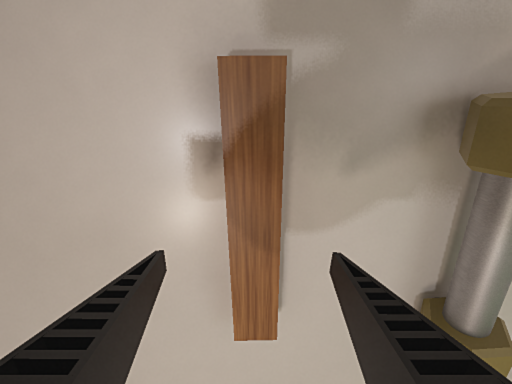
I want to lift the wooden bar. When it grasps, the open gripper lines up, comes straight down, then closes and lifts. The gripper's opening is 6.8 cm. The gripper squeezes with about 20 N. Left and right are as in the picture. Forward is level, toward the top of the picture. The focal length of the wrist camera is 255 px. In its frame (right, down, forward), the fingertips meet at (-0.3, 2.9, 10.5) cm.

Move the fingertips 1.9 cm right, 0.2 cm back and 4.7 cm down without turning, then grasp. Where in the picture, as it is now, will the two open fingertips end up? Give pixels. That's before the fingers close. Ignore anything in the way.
(223, 212) and (339, 213)

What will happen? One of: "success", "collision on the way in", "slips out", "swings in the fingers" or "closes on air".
success
